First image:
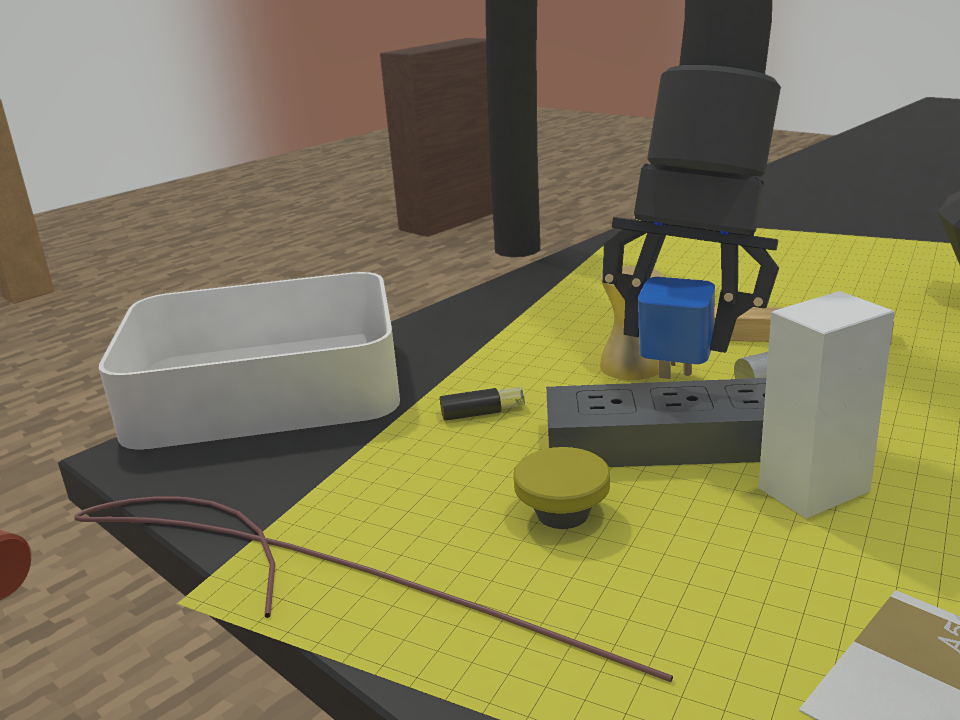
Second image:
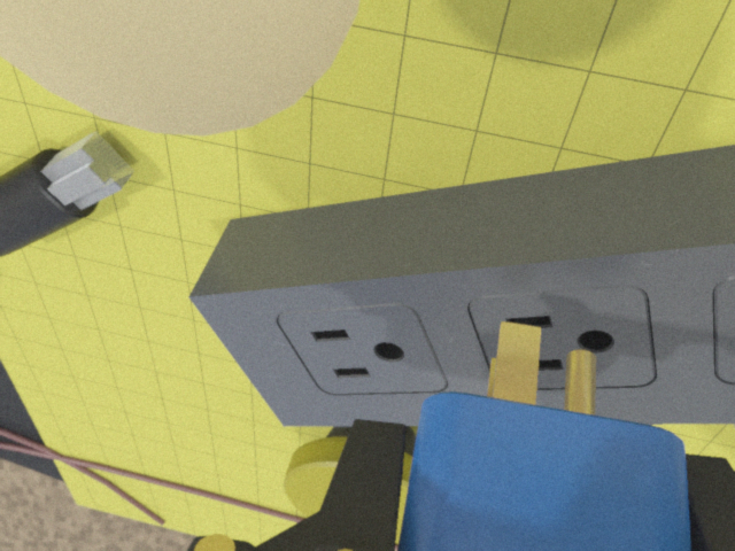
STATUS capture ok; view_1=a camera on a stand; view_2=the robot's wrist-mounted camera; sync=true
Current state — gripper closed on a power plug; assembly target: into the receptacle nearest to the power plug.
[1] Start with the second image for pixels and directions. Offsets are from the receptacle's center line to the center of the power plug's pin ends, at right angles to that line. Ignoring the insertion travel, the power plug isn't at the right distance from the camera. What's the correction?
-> Move it farther from the camera.

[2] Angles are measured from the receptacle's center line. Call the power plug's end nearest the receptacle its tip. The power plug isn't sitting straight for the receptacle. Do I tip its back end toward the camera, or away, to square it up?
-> Toward

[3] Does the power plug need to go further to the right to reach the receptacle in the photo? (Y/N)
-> Y

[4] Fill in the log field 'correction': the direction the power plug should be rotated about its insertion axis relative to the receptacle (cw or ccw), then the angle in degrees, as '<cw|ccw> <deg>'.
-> ccw 20

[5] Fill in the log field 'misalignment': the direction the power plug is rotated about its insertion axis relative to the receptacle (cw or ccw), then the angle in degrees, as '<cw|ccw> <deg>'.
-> cw 20
